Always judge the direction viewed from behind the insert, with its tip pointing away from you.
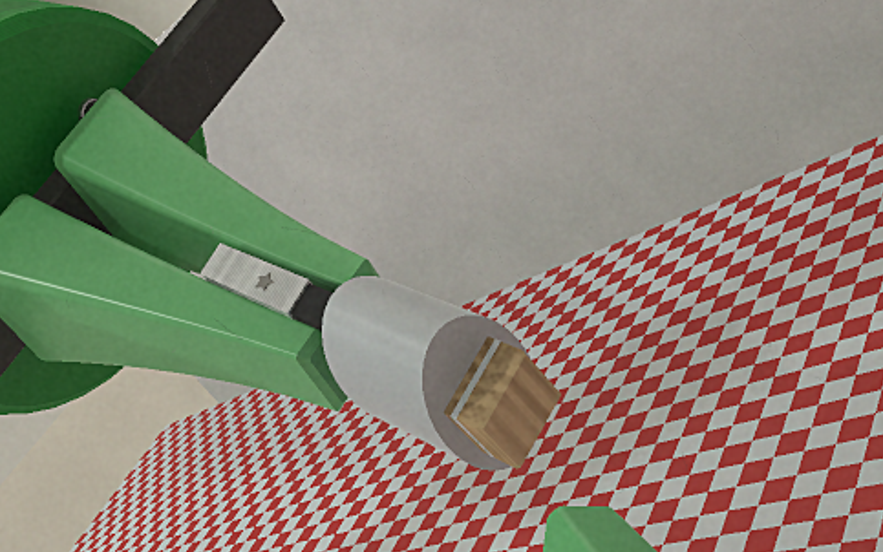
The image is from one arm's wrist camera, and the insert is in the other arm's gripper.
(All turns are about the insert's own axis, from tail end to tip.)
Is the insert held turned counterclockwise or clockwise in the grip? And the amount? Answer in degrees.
7.1° clockwise
